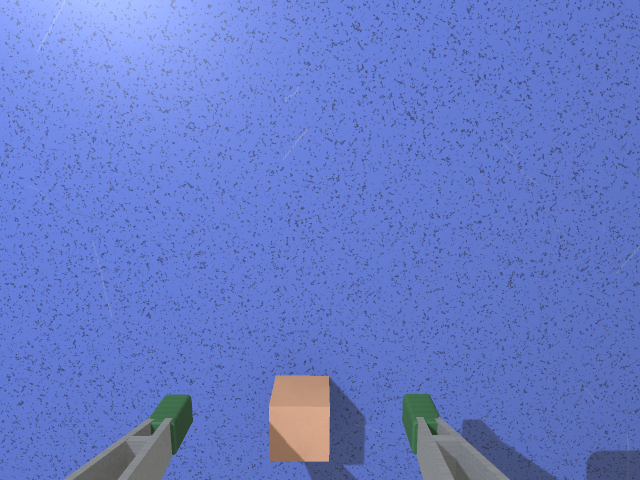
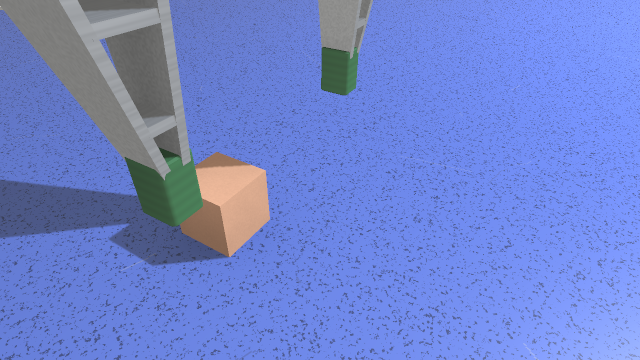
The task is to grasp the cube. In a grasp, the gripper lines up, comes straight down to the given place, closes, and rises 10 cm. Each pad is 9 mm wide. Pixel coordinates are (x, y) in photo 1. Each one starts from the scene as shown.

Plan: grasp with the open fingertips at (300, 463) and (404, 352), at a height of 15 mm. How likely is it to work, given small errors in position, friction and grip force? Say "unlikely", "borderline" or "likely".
unlikely

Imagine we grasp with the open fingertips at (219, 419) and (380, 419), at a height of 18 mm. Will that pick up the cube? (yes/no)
yes

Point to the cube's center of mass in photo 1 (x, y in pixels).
(300, 415)
